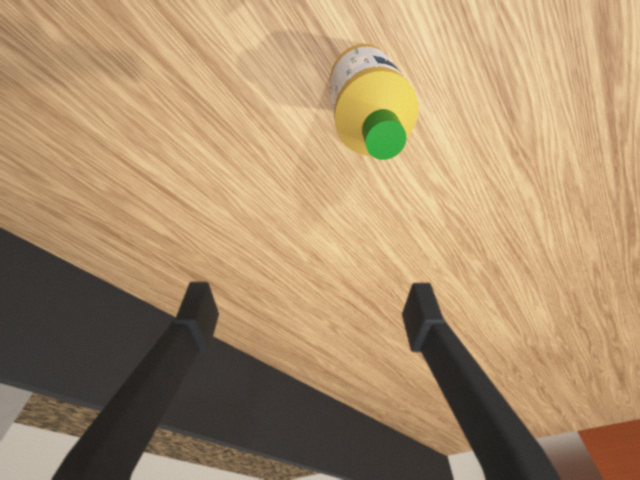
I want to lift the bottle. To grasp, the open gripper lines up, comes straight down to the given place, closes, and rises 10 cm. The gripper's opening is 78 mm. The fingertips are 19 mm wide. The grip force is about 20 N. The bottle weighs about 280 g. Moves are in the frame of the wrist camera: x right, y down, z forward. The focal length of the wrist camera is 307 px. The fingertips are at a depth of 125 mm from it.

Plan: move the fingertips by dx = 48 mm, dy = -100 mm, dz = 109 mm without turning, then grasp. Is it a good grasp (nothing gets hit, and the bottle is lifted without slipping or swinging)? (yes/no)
yes

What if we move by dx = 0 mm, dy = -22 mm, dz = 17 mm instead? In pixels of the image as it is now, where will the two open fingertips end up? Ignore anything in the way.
[227, 242] and [395, 244]

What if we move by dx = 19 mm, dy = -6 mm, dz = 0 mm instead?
[262, 283] and [452, 284]

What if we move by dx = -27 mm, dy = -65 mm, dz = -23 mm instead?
[107, 112] and [344, 117]

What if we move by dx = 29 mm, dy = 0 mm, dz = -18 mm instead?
[279, 308] and [500, 308]
